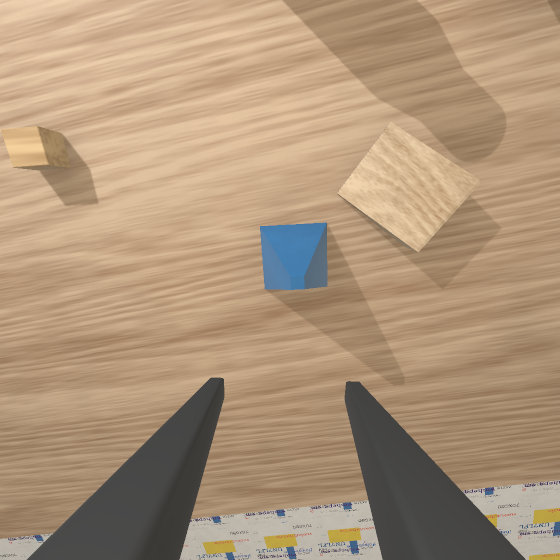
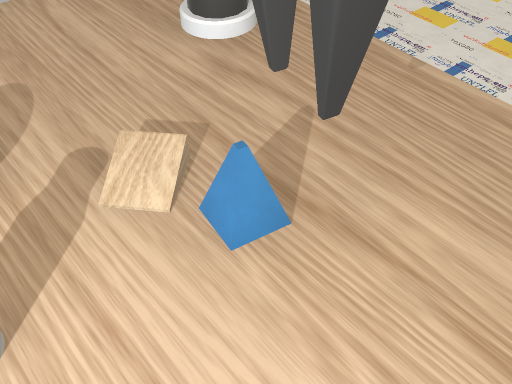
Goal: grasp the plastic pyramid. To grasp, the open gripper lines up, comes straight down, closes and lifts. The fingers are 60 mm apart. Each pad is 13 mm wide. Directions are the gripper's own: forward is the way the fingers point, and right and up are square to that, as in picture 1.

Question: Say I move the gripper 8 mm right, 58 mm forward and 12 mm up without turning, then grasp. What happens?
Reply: The fingers miss it, and close on air.

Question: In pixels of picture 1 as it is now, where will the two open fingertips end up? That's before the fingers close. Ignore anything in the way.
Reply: (253, 316) and (341, 318)
